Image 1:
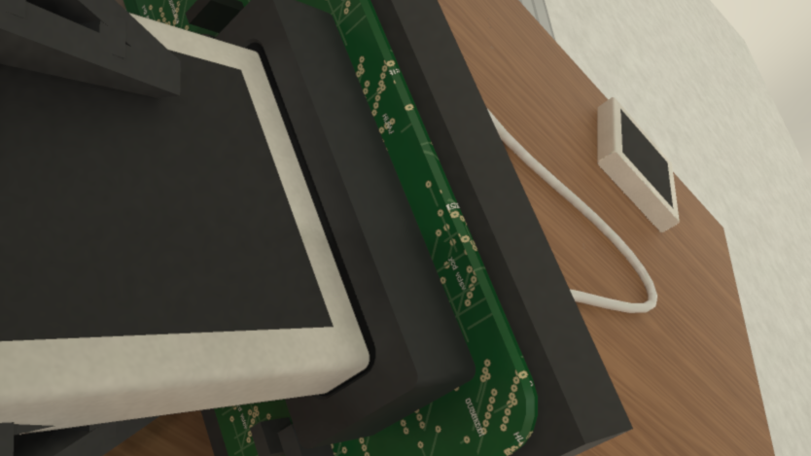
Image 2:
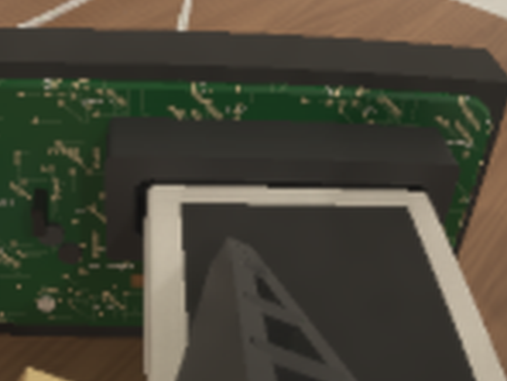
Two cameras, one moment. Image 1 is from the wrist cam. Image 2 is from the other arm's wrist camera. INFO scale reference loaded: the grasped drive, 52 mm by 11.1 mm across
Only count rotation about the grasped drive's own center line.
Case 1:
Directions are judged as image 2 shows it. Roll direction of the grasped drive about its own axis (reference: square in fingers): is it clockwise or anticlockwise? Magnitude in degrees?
28 degrees anticlockwise

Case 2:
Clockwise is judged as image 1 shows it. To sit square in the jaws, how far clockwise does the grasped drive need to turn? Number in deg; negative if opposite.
+28

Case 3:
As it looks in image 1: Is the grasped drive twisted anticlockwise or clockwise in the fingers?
anticlockwise

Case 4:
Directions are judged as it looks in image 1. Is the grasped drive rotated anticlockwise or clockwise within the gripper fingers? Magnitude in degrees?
28 degrees anticlockwise
